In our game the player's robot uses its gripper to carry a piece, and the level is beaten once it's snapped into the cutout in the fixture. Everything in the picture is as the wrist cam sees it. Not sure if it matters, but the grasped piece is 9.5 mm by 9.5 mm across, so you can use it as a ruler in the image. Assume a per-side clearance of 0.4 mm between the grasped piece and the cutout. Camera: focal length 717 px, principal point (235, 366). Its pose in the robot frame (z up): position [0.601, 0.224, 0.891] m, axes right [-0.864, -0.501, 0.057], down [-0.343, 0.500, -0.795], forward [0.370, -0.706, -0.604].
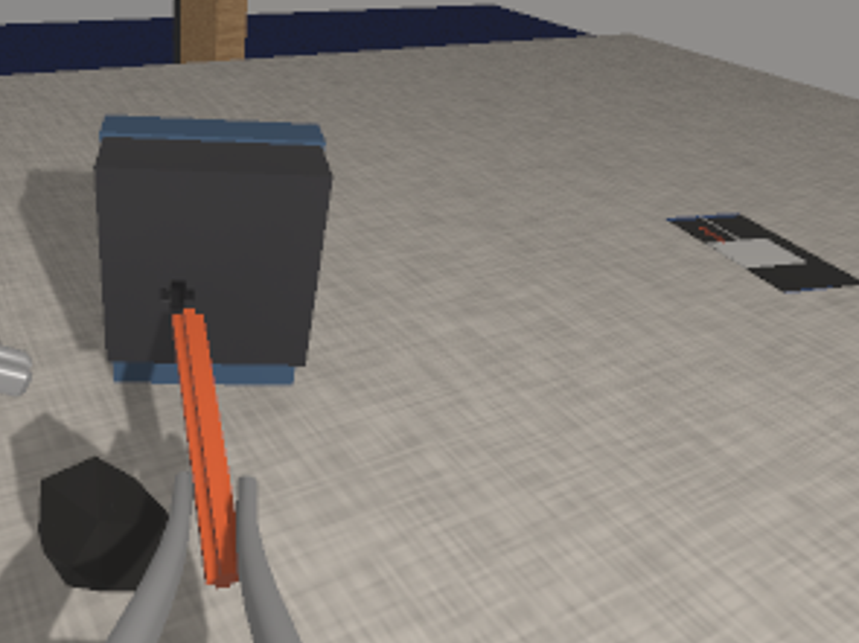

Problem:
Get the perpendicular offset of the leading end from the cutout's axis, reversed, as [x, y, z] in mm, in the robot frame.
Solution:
[2.8, 1.8, 2.4]

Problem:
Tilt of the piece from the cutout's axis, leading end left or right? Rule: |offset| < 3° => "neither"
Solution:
Left

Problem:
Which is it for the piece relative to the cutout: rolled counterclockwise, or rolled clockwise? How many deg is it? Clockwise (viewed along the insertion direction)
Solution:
4° clockwise

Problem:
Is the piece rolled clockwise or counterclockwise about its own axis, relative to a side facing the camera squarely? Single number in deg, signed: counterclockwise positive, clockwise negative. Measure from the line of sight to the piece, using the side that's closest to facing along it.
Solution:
-11

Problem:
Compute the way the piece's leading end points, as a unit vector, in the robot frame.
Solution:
[0.62, -0.73, 0.28]

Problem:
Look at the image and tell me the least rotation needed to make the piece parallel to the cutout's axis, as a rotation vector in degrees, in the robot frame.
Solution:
[14, 9, -8]

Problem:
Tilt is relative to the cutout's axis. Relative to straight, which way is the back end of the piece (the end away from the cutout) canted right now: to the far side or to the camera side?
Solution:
Far side

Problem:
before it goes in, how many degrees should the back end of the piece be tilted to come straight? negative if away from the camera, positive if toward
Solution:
+16°

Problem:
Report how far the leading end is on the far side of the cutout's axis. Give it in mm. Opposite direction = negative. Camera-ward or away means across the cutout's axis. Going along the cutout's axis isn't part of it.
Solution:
2

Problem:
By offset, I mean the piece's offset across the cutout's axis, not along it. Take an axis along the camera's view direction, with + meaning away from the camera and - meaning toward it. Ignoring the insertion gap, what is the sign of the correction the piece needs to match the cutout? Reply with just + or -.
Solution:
-

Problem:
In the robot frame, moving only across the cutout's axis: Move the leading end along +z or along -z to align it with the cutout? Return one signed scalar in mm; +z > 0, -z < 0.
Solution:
2

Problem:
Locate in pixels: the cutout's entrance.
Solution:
(177, 295)

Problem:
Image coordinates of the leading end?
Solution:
(187, 318)

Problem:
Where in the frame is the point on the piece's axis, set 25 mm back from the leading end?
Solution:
(197, 384)

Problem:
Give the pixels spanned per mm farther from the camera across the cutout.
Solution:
2.7

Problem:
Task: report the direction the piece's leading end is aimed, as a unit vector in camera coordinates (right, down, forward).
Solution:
[-0.15, -0.80, 0.58]

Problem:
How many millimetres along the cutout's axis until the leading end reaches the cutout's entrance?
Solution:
9 mm

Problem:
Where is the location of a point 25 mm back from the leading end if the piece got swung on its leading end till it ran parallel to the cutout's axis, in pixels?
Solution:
(186, 367)

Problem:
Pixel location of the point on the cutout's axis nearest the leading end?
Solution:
(176, 311)

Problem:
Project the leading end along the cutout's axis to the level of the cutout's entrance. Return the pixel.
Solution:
(187, 302)
